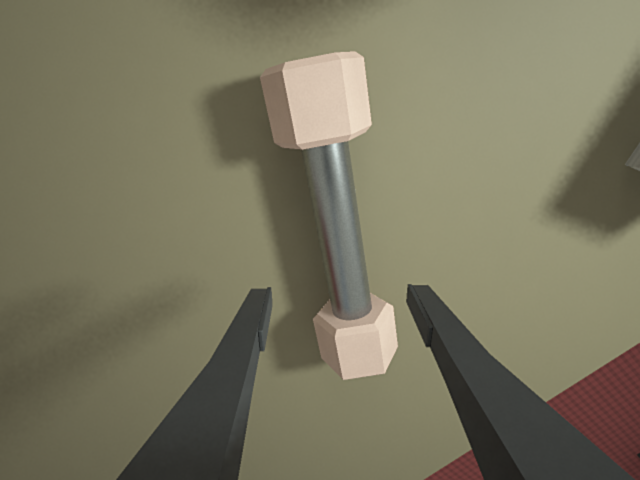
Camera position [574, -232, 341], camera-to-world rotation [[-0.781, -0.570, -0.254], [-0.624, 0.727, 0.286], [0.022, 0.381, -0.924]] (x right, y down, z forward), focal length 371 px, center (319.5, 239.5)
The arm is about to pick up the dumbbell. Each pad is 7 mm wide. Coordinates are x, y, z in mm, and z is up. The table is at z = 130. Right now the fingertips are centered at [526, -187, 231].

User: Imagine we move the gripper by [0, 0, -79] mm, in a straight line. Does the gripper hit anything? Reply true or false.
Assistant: false

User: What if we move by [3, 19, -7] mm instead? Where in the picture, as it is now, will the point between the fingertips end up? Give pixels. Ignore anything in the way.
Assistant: [298, 316]

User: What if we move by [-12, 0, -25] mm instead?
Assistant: [357, 277]

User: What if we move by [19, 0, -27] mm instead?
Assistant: [297, 233]

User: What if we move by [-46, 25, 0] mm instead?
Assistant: [388, 401]

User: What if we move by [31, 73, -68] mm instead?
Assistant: [202, 291]

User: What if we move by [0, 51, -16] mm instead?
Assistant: [259, 358]

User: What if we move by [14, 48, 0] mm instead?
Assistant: [227, 362]
